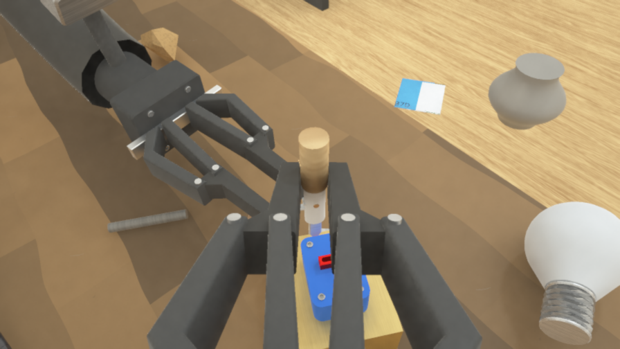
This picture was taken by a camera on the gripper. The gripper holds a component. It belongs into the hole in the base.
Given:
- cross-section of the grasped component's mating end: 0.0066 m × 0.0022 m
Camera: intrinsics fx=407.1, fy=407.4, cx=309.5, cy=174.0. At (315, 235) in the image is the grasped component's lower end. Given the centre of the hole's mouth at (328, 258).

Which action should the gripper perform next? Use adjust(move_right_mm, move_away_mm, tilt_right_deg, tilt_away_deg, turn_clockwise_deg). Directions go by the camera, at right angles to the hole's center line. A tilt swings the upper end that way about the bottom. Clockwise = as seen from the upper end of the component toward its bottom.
adjust(6.4, -1.6, -2, 1, 0)
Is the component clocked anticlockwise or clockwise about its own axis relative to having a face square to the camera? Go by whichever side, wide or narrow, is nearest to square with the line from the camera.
anticlockwise
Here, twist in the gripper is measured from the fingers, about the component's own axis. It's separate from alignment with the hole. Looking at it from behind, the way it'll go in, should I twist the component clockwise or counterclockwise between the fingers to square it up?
clockwise
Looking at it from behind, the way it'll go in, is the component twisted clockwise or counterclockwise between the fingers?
counterclockwise
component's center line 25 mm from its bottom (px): (314, 208)
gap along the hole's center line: 23 mm
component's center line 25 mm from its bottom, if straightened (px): (313, 207)
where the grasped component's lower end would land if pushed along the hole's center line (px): (316, 256)
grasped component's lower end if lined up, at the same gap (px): (327, 237)
